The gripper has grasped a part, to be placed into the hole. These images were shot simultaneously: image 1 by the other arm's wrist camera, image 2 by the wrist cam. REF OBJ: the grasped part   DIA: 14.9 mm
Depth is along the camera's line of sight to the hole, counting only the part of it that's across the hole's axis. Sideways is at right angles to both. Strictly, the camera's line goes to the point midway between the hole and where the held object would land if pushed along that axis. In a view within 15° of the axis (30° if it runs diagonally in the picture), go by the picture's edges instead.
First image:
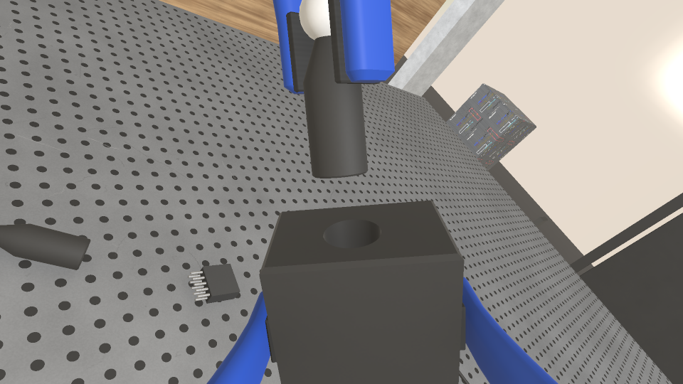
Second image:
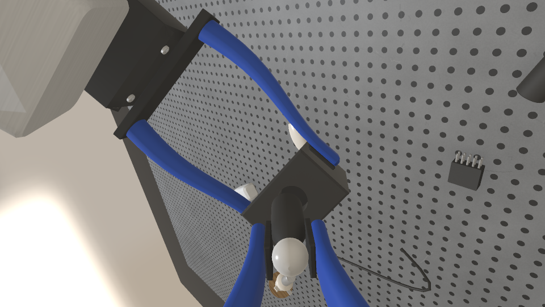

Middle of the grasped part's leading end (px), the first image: [340, 174]
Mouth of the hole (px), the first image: [352, 232]
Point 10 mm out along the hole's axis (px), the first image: [349, 201]
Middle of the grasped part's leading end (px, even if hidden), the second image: [286, 206]
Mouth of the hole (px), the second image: [292, 200]
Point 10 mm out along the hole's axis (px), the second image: [289, 206]
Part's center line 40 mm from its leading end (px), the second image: [290, 256]
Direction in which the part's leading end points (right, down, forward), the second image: [0.01, -0.29, 0.96]
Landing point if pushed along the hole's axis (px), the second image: [291, 196]
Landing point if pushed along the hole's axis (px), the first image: [346, 236]
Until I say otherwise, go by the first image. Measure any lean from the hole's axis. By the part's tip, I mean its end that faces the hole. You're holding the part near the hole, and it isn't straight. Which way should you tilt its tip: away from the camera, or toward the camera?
away
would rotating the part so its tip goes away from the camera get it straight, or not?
yes
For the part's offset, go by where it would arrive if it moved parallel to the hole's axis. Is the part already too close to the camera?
Yes
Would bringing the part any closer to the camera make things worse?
Yes
